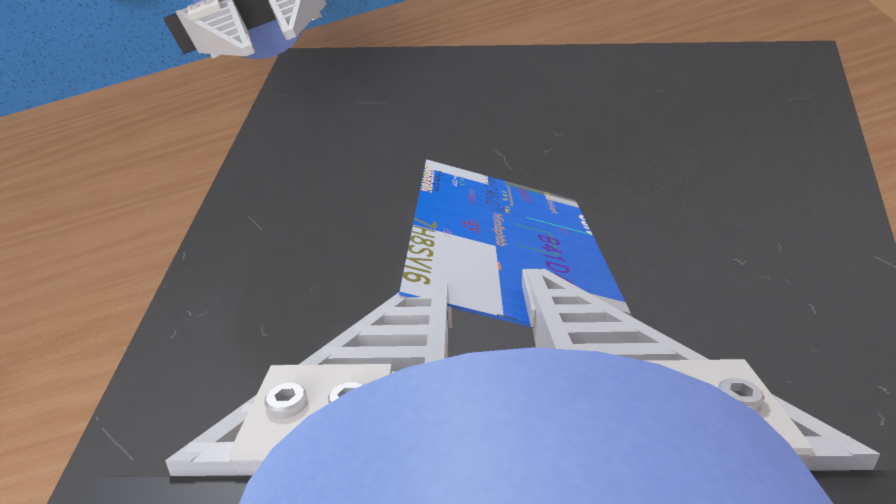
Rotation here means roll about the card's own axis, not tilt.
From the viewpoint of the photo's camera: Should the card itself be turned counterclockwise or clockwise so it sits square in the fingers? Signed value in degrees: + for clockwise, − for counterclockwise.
-17

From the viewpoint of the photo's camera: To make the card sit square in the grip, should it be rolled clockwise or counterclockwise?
counterclockwise

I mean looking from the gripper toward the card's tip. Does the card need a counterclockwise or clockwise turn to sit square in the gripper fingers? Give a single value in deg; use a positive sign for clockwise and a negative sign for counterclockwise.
-17

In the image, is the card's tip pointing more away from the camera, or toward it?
away
